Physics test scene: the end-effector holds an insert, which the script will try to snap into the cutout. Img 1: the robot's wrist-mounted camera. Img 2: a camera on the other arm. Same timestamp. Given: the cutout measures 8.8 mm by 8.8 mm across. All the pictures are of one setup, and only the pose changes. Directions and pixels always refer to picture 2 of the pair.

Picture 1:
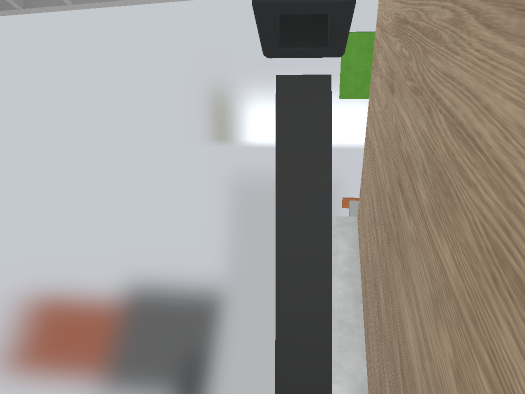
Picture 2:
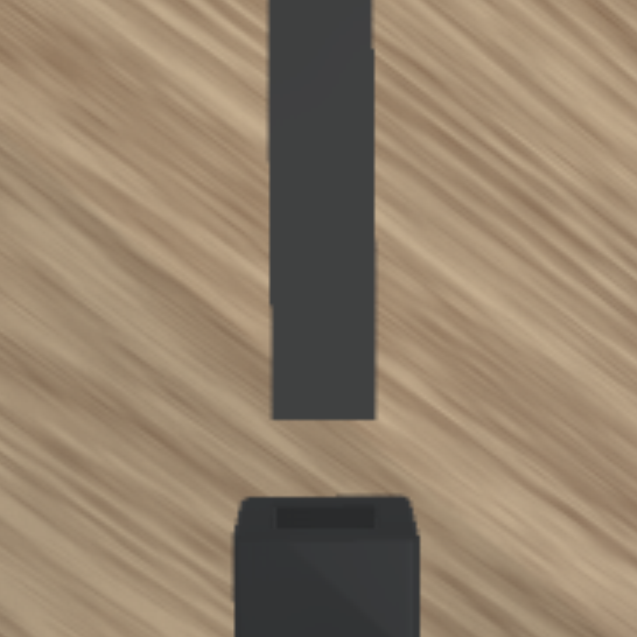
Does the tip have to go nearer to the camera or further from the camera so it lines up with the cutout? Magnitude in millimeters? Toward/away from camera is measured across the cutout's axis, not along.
0.0 mm
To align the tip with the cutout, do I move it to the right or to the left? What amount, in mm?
0.0 mm
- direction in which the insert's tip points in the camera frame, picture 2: [0.01, 1.00, 0.06]

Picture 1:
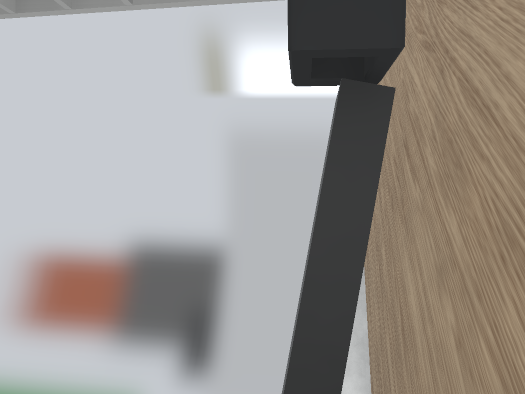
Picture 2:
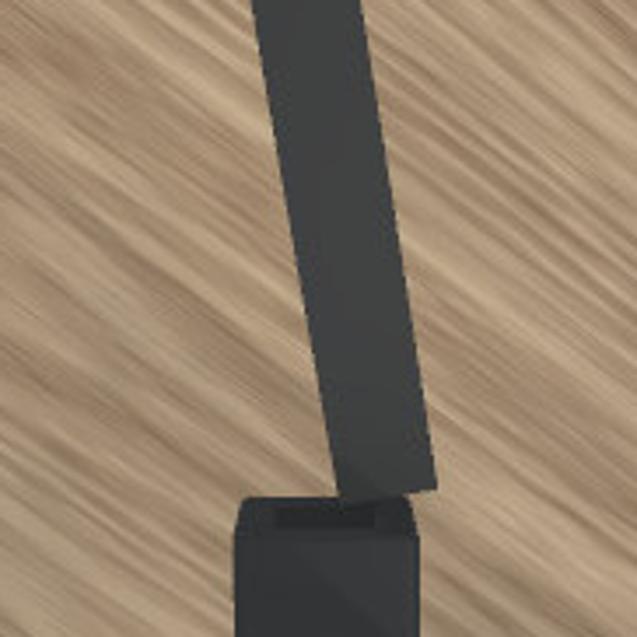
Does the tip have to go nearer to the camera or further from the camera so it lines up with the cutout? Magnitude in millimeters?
nearer, 4.6 mm
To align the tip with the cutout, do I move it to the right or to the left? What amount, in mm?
left, 5.3 mm
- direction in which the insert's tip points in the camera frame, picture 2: [0.16, 0.95, 0.25]

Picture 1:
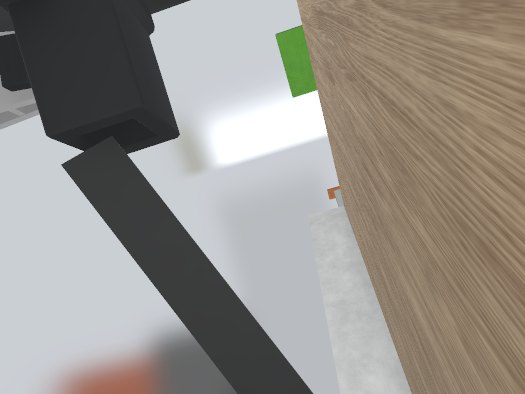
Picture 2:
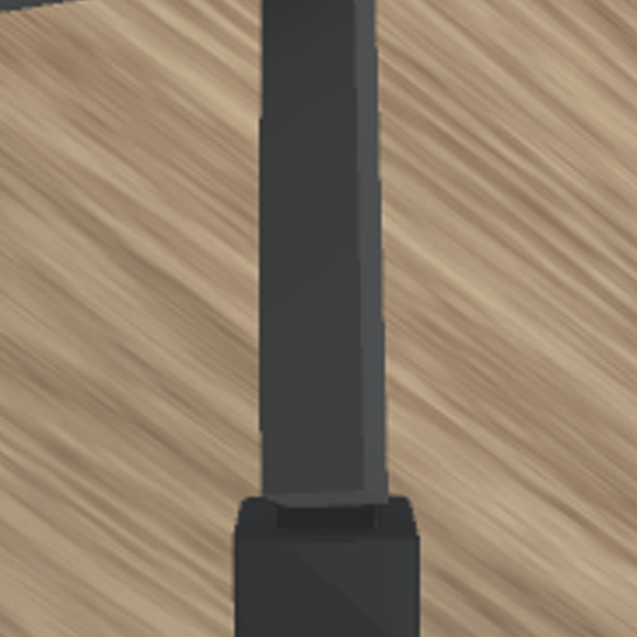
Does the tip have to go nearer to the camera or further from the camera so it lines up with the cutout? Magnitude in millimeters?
further, 5.1 mm
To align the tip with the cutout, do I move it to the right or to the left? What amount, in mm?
0.0 mm
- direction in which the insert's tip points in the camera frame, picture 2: [0.02, 0.95, -0.30]

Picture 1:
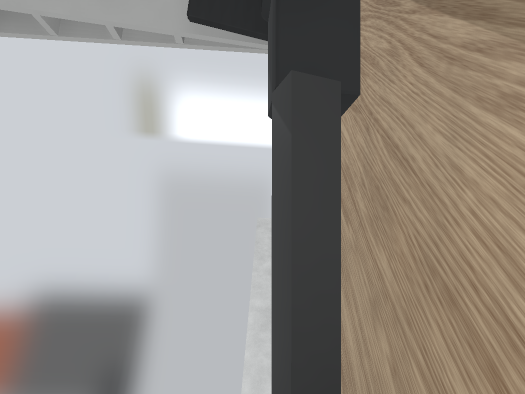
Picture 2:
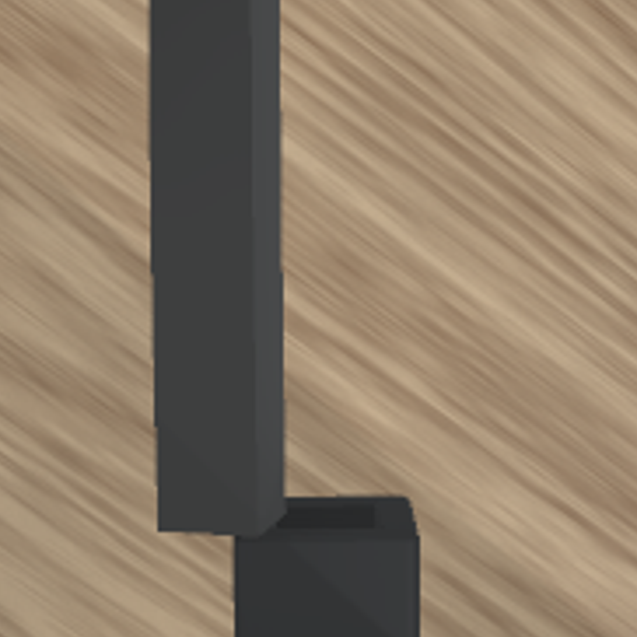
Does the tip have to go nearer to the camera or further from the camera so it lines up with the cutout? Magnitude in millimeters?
further, 2.6 mm
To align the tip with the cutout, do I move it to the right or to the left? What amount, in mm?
right, 8.7 mm
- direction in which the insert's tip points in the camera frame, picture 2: [0.01, 1.00, 0.06]

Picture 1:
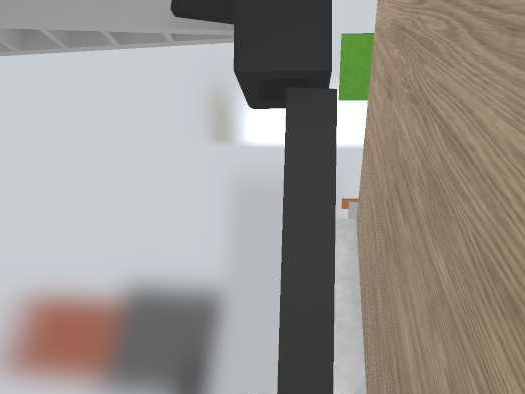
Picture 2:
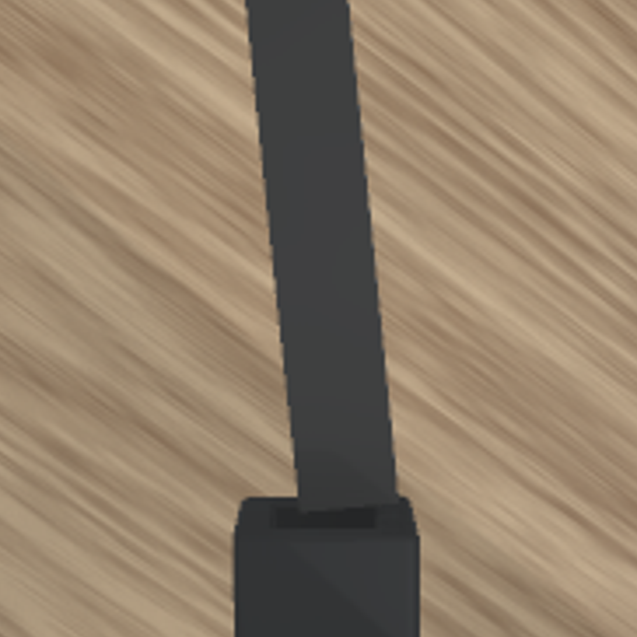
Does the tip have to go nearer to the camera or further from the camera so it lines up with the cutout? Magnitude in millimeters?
nearer, 4.6 mm
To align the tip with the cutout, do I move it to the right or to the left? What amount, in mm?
left, 2.1 mm
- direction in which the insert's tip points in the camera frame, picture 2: [0.10, 0.99, 0.08]

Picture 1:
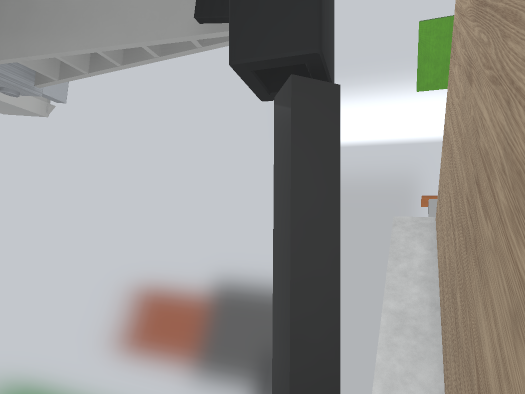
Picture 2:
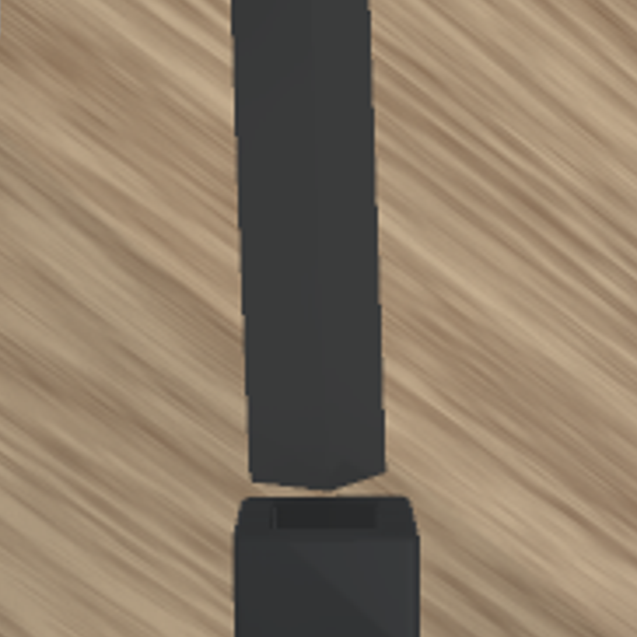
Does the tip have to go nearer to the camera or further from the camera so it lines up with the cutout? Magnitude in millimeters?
nearer, 3.7 mm
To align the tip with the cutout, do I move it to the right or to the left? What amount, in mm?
right, 0.6 mm
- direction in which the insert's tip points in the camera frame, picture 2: [0.04, 1.00, 0.06]
